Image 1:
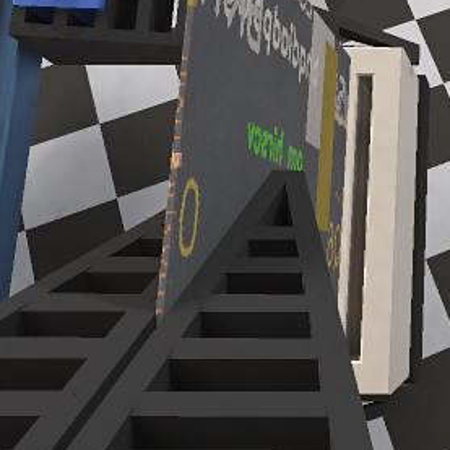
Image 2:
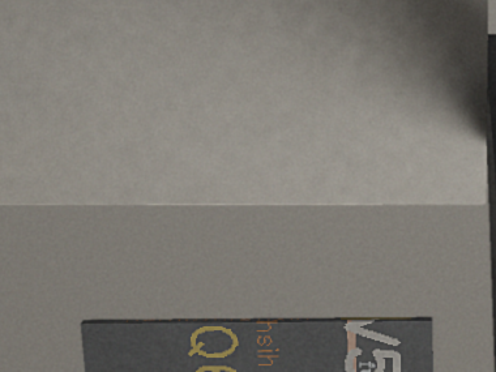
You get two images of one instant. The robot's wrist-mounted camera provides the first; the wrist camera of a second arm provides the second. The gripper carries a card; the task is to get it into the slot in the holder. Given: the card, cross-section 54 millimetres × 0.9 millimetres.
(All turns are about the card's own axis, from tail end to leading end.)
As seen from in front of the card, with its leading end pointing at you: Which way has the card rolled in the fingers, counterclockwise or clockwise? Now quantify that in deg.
0°

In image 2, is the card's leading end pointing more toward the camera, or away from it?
Toward
